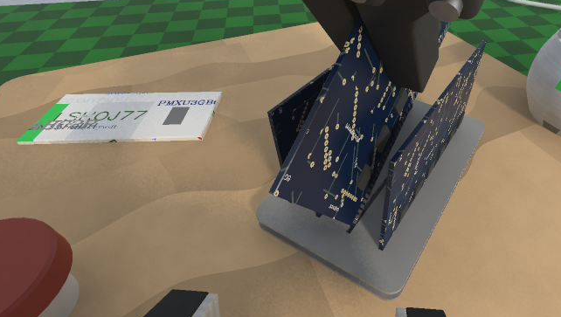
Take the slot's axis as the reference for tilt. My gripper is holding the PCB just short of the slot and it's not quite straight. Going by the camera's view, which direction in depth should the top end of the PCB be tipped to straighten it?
Away from the camera

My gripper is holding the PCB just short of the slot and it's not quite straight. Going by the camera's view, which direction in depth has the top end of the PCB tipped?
Toward the camera

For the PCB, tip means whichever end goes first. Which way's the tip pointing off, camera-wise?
Away from the camera.

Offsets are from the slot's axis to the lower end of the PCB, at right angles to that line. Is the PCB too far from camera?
No

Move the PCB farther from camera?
Yes

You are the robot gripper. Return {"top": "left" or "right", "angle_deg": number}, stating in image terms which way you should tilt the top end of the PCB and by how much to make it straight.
{"top": "right", "angle_deg": 13}

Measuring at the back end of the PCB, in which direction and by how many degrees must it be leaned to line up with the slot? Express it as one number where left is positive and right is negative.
-13°
